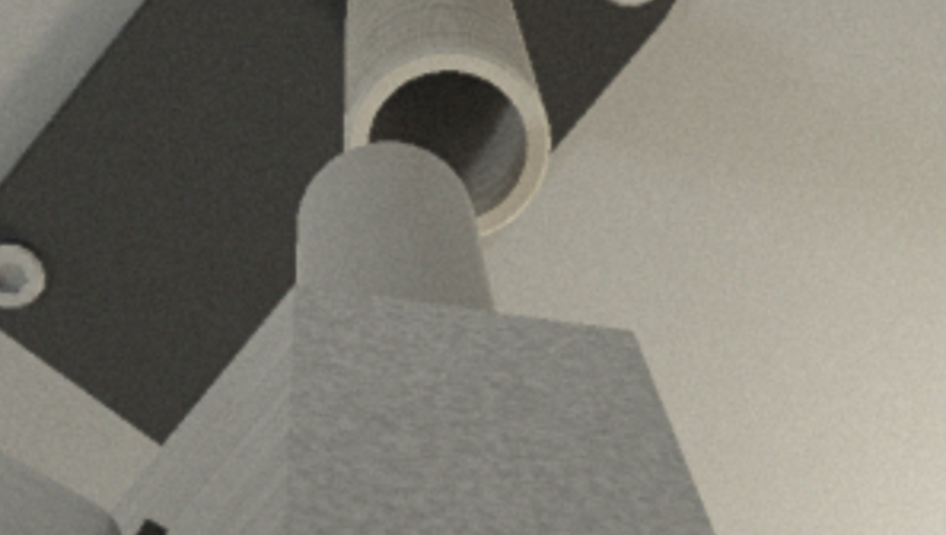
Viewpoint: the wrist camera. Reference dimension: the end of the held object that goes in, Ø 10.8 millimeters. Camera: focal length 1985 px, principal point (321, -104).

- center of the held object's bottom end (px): (386, 227)
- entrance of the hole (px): (447, 147)
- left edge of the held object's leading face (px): (298, 235)
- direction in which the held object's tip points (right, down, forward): [0.00, -0.17, 0.99]
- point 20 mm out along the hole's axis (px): (463, 257)
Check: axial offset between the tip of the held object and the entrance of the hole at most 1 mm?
no
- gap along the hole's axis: 16.4 mm
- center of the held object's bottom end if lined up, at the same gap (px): (459, 234)
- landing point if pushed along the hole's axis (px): (382, 140)
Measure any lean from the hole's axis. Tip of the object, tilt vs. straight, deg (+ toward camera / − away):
-1.7°
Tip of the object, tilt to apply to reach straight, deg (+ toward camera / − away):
1.7°
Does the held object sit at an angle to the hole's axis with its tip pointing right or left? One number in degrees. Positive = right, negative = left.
-1.1
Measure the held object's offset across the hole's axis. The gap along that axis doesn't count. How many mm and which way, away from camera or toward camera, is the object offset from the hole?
0.9 mm toward the camera.
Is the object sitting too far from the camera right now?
No
